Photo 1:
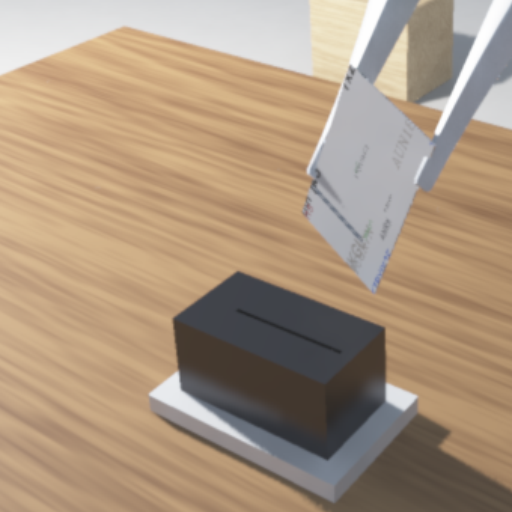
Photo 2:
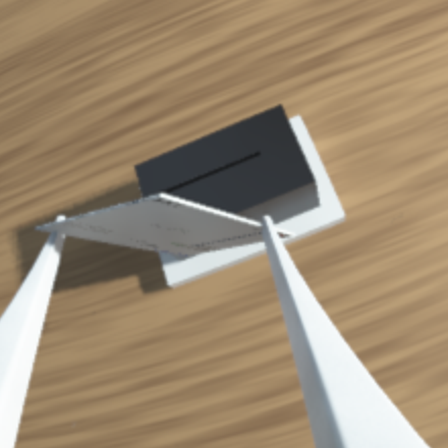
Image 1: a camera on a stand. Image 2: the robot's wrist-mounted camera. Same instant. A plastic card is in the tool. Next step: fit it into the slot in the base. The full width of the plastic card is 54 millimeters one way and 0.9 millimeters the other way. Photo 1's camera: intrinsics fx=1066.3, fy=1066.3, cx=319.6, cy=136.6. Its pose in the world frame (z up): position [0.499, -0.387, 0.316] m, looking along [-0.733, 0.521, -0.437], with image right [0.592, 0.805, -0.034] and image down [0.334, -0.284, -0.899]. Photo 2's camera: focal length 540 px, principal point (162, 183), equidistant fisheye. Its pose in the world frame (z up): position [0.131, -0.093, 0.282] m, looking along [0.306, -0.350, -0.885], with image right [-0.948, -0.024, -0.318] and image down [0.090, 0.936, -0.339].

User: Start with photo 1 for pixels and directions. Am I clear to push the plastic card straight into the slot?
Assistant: No. Swing the plastic card's top 15° left and 14° away from the camera, pivoting on its tip. Turn it 16° counterclockwise, as seen from its top. Shift the plastic card 23 mm left and 36 mm toward the camera. Then guide it straight in.
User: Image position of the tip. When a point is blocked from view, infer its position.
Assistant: (337, 252)
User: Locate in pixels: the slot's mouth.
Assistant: (287, 330)
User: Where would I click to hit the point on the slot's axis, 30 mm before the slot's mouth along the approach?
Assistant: (283, 269)
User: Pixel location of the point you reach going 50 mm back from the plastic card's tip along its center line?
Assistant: (367, 169)
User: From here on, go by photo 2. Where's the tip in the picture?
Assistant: (237, 245)
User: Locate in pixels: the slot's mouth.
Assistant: (206, 174)
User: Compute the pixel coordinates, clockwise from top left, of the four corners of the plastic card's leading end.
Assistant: (188, 253), (291, 234), (291, 236), (188, 255)
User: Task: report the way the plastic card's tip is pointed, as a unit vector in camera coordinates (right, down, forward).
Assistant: [0.62, 0.20, 0.76]
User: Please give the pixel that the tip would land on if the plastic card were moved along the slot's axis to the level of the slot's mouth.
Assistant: (243, 253)
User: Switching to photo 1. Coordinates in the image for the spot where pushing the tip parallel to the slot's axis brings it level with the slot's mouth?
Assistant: (338, 279)
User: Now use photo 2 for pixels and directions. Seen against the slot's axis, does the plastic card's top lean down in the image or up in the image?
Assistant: Down
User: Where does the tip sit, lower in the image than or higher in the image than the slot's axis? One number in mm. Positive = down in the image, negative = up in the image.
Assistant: 40
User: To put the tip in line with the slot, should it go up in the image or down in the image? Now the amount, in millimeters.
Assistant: Up, 40 mm
